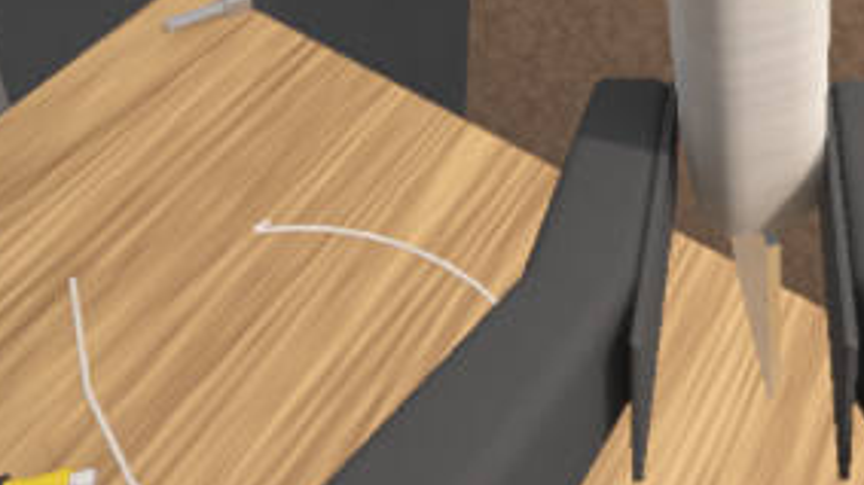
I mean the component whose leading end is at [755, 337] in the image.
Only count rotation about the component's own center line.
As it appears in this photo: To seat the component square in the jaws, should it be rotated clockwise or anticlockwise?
clockwise
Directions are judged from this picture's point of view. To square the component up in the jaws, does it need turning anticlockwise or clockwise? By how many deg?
clockwise, 15°
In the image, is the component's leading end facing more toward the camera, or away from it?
away
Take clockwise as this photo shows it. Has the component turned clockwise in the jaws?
no
